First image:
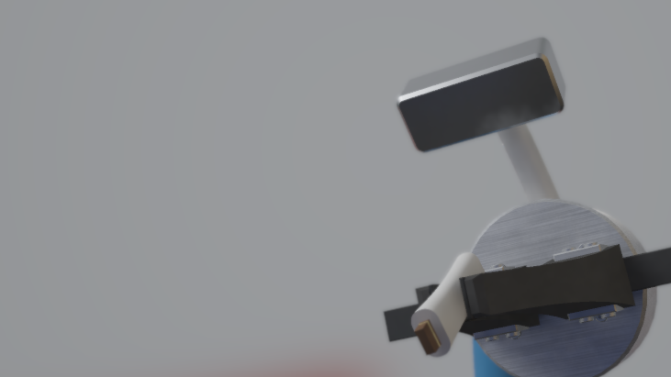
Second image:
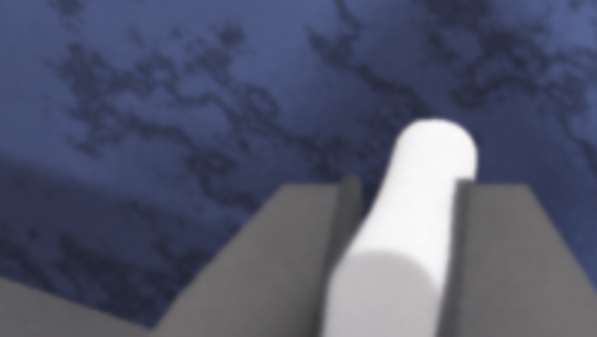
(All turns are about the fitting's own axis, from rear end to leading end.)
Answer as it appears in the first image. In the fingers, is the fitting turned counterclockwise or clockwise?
counterclockwise
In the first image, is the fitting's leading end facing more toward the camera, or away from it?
toward
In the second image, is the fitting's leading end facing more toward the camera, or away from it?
away
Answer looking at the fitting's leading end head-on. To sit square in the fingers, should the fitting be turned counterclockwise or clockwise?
clockwise
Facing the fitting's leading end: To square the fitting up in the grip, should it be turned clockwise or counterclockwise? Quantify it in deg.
8° clockwise
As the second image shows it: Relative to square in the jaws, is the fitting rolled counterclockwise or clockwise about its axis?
clockwise
